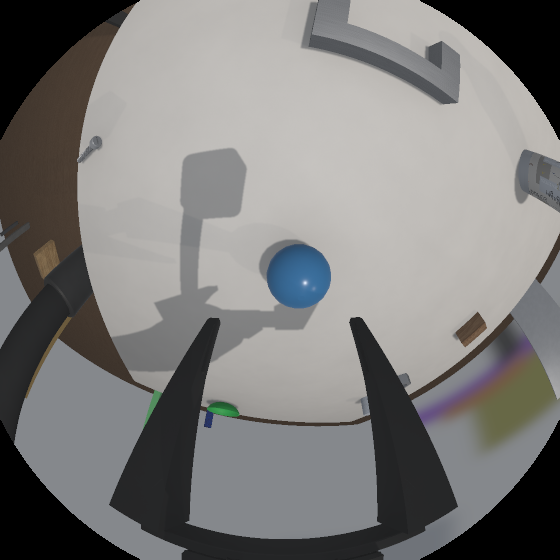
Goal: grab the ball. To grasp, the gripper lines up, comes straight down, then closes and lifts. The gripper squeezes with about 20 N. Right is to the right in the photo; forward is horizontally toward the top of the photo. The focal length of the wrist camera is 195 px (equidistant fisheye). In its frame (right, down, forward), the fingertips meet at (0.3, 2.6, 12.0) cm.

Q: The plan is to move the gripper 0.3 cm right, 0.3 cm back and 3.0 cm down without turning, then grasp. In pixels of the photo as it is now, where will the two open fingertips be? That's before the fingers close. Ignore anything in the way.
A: (233, 293) and (342, 293)

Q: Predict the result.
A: A finger catches its edge, and pushes it aside.

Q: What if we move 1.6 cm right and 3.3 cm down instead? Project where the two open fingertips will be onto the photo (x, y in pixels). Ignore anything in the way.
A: (251, 288) and (358, 287)

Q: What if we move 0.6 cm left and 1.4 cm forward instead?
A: (206, 304) and (346, 304)

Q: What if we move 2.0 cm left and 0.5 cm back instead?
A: (194, 322) and (318, 325)

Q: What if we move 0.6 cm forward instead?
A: (218, 313) and (352, 313)

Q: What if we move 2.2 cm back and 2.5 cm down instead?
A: (232, 314) and (336, 314)

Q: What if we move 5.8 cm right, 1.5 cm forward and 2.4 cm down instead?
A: (308, 279) and (412, 279)

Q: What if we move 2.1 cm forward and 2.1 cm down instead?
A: (221, 274) and (348, 273)
